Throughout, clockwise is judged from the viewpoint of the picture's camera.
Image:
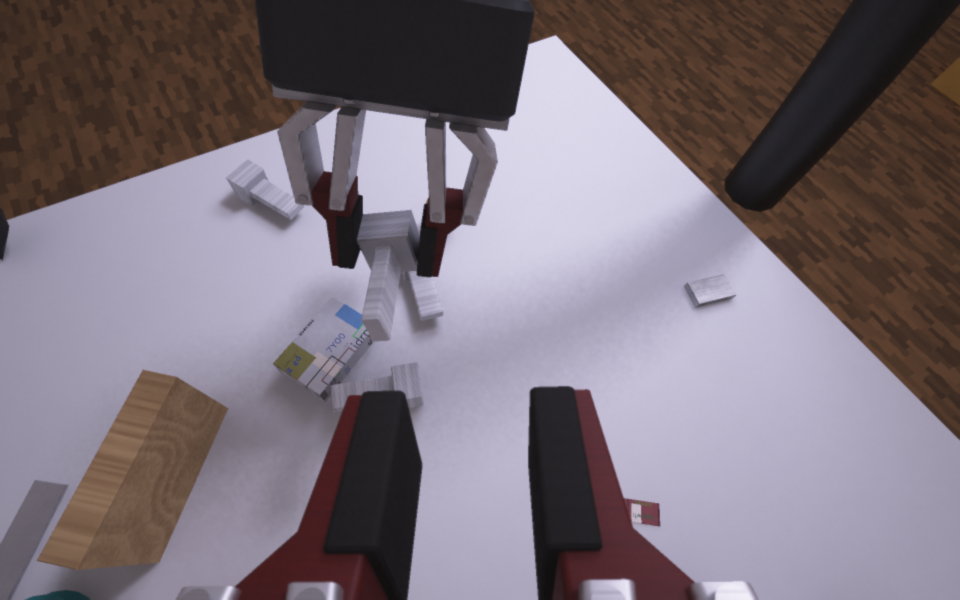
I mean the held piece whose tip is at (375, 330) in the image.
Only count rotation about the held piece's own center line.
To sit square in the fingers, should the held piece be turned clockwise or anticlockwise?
Clockwise

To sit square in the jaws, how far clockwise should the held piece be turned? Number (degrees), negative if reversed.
16.5
